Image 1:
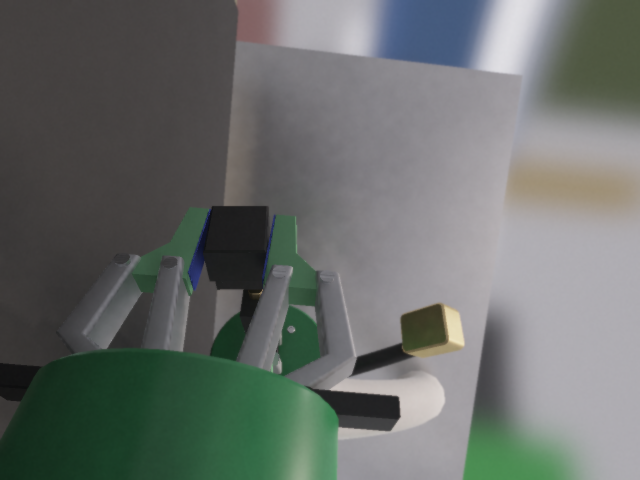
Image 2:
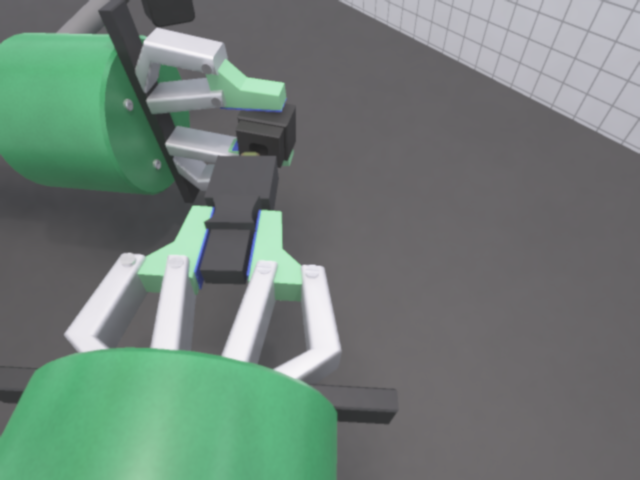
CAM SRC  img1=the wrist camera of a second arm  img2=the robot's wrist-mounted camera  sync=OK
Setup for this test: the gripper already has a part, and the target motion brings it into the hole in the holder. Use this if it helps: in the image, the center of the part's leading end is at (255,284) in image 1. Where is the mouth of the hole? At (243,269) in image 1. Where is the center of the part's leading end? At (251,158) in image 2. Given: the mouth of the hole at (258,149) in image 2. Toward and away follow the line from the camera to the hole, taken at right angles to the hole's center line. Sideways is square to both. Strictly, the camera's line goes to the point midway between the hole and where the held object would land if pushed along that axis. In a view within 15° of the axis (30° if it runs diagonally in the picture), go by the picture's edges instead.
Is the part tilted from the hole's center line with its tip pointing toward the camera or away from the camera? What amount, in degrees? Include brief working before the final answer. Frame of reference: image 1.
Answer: Tip at (255,284)
10 mm back along its center line: (258,294)
If it were straight, that would be at (257,298)
The difference has a component of 3.1 px away from the camera
At about 1.89 px/mm, that's 3.1 / 1.89 = 1.6 mm
Its tail end leans asin(1.6 / 10) = 9° that way, so its tip points toward the camera
Final answer: Toward, 9°

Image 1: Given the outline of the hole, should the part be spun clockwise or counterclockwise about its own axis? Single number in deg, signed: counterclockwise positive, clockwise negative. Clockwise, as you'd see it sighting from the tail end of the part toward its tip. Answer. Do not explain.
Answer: -4

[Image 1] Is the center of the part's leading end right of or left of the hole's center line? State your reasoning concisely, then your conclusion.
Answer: Tip at (255,284), hole at (243,269)
Gap along the axis ≈ 11.1 mm
Pushed straight in, it lands at (254,268)
Its miss has a component of 11.0 px right
Scale that way ≈ 2.57 px/mm
Offset = 11.0 / 2.57 = 4.3 mm
Final answer: Right

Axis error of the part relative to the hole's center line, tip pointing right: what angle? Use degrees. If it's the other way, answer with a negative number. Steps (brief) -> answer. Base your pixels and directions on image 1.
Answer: Tip at (255,284)
10 mm back along its center line: (258,294)
If it were straight, that would be at (257,298)
The difference has a component of 1.3 px right
At about 2.32 px/mm, that's 1.3 / 2.32 = 0.6 mm
Its tail end leans asin(0.6 / 10) = 3° that way, so its tip points left
Final answer: -3

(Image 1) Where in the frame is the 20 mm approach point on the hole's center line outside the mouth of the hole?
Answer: (247,298)

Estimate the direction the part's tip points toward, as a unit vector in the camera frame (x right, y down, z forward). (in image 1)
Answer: [0.04, -0.54, -0.84]

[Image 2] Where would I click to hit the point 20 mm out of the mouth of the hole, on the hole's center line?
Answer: (244,179)

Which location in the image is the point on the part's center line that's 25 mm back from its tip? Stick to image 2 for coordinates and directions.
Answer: (241,199)

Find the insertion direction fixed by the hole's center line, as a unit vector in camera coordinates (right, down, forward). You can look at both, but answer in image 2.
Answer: [0.21, -0.76, 0.61]

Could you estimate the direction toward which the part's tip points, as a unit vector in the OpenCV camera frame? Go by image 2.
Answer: [0.04, -0.77, 0.64]

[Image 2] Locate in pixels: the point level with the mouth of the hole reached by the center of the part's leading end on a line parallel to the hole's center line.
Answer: (259,142)

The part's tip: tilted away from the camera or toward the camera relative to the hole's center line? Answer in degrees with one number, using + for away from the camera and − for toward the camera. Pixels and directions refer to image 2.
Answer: 6

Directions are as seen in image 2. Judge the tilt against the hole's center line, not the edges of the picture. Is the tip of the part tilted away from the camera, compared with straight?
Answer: Yes
